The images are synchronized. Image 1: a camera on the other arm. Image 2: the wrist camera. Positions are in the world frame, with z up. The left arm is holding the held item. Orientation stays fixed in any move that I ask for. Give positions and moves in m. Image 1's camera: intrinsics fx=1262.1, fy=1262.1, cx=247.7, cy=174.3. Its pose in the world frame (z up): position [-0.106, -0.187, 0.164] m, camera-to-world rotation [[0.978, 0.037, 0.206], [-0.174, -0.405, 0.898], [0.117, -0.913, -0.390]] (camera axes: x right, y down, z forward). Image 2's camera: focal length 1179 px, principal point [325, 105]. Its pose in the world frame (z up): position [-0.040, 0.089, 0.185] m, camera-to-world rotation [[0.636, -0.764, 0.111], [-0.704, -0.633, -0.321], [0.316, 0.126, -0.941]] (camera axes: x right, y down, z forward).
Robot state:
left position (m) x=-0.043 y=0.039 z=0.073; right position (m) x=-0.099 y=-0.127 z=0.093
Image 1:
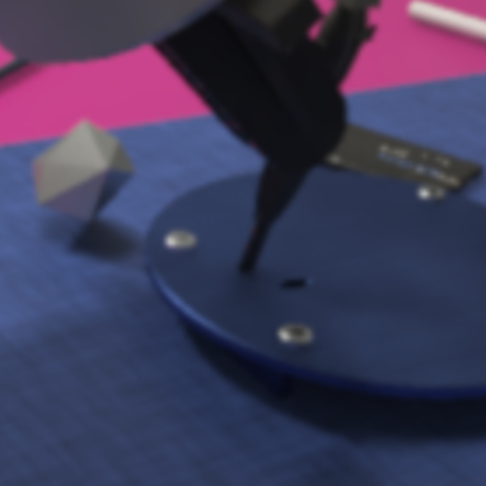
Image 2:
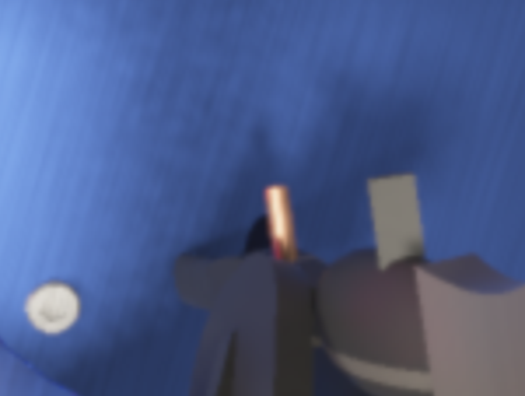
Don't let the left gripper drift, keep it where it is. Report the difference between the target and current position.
x=0.000 y=0.000 z=0.000
